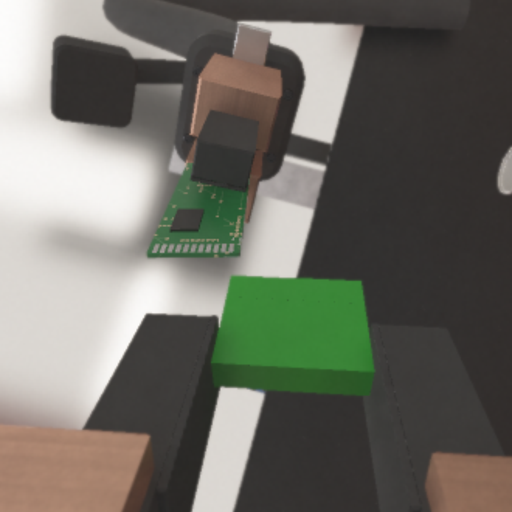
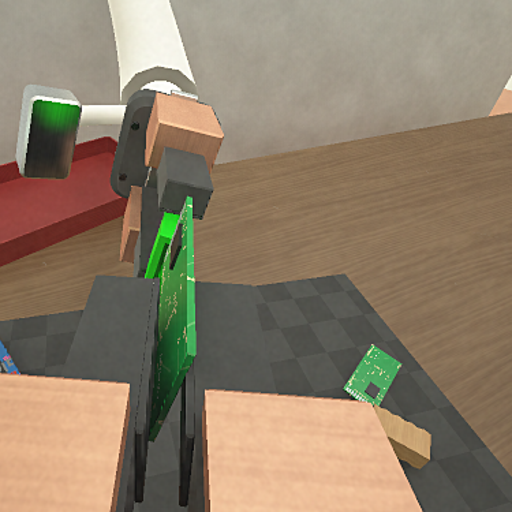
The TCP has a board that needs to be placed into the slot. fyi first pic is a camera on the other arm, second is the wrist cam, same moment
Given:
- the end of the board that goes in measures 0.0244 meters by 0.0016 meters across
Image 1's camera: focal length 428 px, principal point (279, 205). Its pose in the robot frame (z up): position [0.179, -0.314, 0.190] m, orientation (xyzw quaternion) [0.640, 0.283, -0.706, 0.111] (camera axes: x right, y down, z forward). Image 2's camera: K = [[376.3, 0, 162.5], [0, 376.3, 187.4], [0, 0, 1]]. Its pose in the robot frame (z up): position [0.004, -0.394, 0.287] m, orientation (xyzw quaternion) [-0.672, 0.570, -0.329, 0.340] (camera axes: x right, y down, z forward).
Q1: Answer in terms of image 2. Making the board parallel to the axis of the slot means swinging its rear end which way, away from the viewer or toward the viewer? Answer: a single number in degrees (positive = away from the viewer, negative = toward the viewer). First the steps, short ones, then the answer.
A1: Tip at (177, 229)
50 mm back along its center line: (171, 363)
If it were straight, that would be at (153, 369)
The difference has a component of 9.2 px toward the viewer
At about 3.38 px/mm, that's 9.2 / 3.38 = 2.7 mm
Its rear end leans asin(2.7 / 50) = 3° that way, so its tip points away from the viewer
Answer: 3
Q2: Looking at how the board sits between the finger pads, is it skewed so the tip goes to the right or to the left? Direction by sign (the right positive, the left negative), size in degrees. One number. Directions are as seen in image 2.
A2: 0
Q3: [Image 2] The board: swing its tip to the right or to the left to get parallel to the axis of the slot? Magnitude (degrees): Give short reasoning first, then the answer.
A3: Tip at (177, 229)
50 mm back along its center line: (171, 363)
If it were straight, that would be at (153, 369)
The difference has a component of 15.8 px to the right
At about 5.12 px/mm, that's 15.8 / 5.12 = 3.1 mm
Its rear end leans asin(3.1 / 50) = 4° that way, so its tip points to the left
Answer: Right, 4 degrees
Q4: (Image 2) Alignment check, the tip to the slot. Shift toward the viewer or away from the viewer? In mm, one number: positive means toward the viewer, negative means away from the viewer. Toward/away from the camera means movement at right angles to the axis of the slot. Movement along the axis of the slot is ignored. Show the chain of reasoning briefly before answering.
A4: Image 2: tip at (177, 229), slot at (158, 269)
Image 1: tip at (193, 255), slot at (295, 289)
Let g be the gap along the axis, d the offset away from image 2's camera, and s the offset to the right in image 2
s ≈ 3.6 mm
In image 2 it looks -13.2 mm out along the axis: 0.65 g + 0.76 d - 0.01 s = -13.2
In image 1 it looks -26.9 mm across the axis (right is positive): 0.99 d - 0.11 s = -26.9
Solving: g = 11.1 mm, d = -26.8 mm
Answer: -26.8
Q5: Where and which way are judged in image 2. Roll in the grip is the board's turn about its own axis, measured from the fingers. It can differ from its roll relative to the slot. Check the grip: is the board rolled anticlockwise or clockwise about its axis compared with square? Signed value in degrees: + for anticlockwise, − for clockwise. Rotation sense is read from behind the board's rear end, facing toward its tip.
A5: -15
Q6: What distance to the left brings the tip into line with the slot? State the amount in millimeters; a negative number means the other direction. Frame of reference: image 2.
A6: 3.6
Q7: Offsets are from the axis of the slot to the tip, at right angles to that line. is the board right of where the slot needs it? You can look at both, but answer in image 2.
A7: yes
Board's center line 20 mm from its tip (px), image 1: (204, 216)
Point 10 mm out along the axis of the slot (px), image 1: (296, 262)
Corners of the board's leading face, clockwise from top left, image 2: (187, 195), (192, 197), (168, 260), (163, 259)
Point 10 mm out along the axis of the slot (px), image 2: (155, 287)
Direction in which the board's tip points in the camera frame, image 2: [0.06, -0.42, 0.91]
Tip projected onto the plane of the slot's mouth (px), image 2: (180, 211)
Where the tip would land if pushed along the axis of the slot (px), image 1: (182, 285)
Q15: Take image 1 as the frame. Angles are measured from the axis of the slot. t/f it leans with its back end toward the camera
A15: false
